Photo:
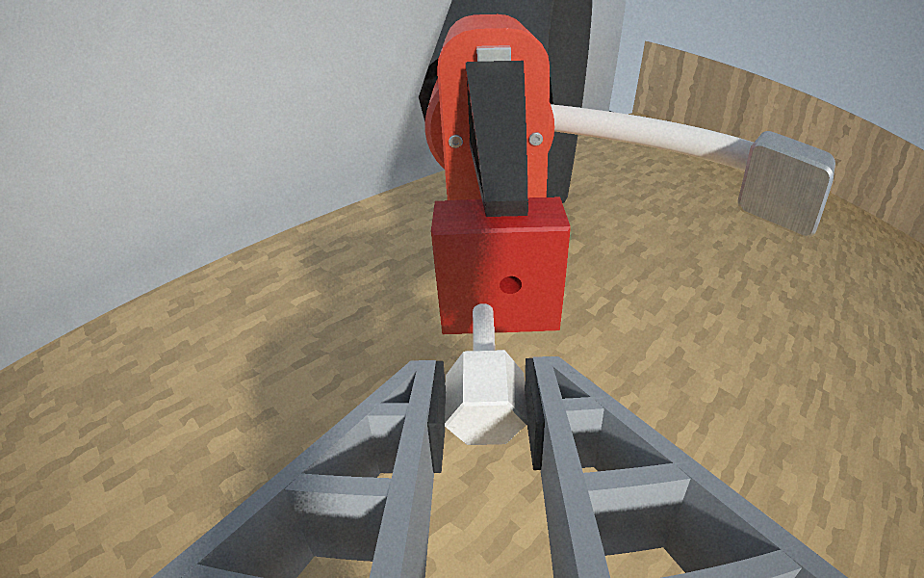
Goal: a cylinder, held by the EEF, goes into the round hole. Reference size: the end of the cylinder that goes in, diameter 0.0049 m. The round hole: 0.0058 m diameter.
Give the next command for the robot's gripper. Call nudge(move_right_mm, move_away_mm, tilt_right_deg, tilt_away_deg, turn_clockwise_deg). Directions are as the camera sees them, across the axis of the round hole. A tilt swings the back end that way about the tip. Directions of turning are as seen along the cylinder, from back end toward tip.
nudge(7.4, 0.8, 0, 0, 0)
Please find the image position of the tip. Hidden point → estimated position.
[482, 311]
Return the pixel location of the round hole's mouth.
[510, 285]
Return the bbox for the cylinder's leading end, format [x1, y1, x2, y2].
[472, 303, 493, 318]
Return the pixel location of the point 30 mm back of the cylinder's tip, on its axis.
[485, 412]
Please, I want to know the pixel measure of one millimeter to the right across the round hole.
3.9
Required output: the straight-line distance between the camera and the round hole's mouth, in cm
12.1 cm
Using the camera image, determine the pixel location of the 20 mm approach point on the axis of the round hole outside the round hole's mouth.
[516, 339]
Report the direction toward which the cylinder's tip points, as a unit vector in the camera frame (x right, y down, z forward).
[0.01, -0.62, 0.78]
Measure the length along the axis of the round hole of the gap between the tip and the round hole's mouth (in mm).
10 mm
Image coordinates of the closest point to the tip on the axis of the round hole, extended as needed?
[513, 311]
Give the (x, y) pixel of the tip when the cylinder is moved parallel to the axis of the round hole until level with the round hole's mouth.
[482, 284]
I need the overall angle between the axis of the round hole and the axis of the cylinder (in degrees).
0°
